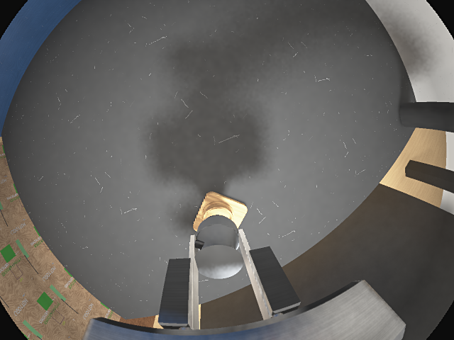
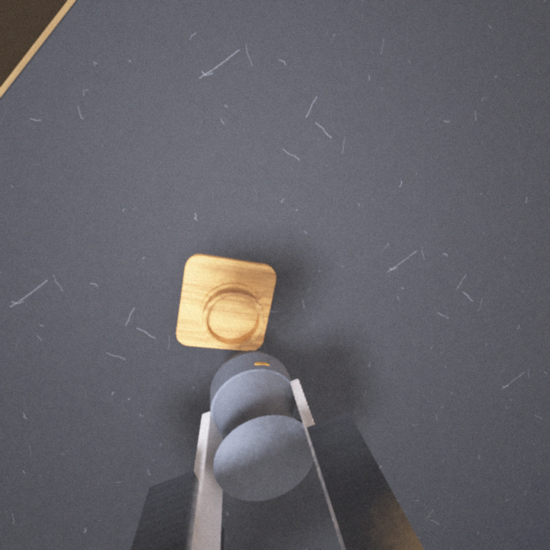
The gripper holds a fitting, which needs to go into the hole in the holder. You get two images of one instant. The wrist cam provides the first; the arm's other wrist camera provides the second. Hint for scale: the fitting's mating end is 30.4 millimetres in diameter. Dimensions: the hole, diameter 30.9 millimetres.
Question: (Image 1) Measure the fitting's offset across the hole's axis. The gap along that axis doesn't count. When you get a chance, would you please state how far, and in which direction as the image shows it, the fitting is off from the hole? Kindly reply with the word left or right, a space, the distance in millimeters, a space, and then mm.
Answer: left 1.2 mm
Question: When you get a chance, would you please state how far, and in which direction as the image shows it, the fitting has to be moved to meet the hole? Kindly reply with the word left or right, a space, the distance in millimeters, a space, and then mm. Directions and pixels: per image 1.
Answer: right 1.2 mm
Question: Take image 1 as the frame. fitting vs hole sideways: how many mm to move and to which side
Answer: 1.2 mm, right
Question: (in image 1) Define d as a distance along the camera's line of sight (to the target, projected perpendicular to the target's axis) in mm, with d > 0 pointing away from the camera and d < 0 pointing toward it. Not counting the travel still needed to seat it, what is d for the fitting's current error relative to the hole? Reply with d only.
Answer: -13.7
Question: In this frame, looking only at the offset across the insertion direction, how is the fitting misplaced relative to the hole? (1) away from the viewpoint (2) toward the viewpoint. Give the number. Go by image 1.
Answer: 2
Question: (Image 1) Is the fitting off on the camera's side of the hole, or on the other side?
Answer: the camera's side
